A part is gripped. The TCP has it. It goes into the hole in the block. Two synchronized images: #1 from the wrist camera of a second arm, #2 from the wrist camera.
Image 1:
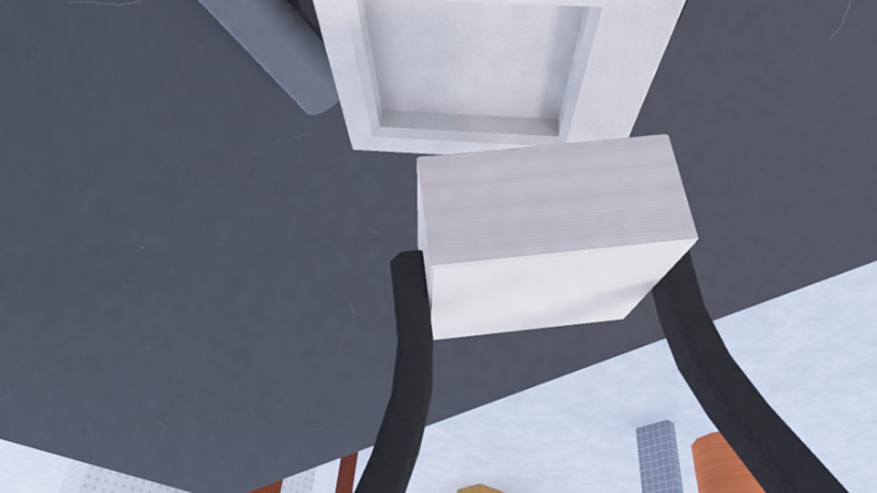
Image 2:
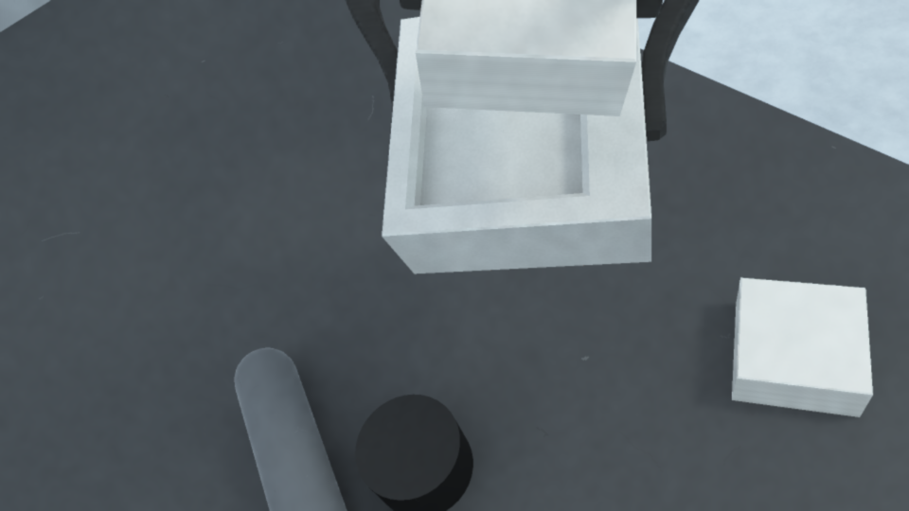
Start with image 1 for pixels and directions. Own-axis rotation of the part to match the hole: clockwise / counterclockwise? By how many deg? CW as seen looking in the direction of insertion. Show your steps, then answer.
Across its leading end, its midline runs from (419, 211) to (629, 191)
Matched to the hole, that would run from (420, 213) to (630, 188)
So it's rolled about 3° clockwise
=> 3° counterclockwise
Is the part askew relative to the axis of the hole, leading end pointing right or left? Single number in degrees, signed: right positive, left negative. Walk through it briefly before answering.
Leading end at (525, 201)
20 mm back along its center line: (542, 290)
If it were straight, that would be at (522, 290)
The difference has a component of 20.0 px right
At about 5.05 px/mm, that's 20.0 / 5.05 = 4.0 mm
Its back end leans asin(4.0 / 20) = 12° that way, so its leading end points left
=> -12
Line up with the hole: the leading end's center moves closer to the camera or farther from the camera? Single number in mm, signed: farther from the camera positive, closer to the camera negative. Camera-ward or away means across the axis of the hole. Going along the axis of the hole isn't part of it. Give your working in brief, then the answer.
Image 1: leading end at (525, 201), hole at (469, 82)
Image 2: leading end at (526, 33), hole at (496, 122)
Let g be the gap along the axis, d the offset away from image 1's camera, and s the offset to the right in image 1
s ≈ 14.0 mm
In image 1 it looks 23.6 mm out along the axis: 0.8 g + 0.6 d - 0.03 s = 23.6
In image 2 it looks 17.8 mm out along the axis: 0.57 g - 0.79 d - 0.24 s = 17.8
Solving: g = 32.5 mm, d = -3.3 mm
=> 3.3
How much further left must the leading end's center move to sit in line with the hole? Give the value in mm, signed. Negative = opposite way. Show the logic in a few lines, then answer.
Leading end at (525, 201), hole at (469, 82)
Gap along the axis ≈ 32.7 mm
Pushed straight in, it lands at (530, 75)
Its miss has a component of 60.3 px right
Scale that way ≈ 4.3 px/mm
Offset = 60.3 / 4.3 = 14.0 mm
=> 14.0
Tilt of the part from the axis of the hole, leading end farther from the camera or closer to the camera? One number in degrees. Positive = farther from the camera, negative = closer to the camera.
-1
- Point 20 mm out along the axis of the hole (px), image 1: (463, 155)
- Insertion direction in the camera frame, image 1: [0.08, -0.91, 0.40]
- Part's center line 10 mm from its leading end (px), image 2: (527, 5)
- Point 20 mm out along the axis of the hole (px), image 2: (481, 82)
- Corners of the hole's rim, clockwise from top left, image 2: (422, 64), (577, 44), (582, 189), (412, 202)
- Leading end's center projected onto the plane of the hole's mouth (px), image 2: (543, 106)
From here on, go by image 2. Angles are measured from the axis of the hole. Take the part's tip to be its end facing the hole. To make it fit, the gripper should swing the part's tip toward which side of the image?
Right
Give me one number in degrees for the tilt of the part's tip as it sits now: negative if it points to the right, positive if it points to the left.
+11°
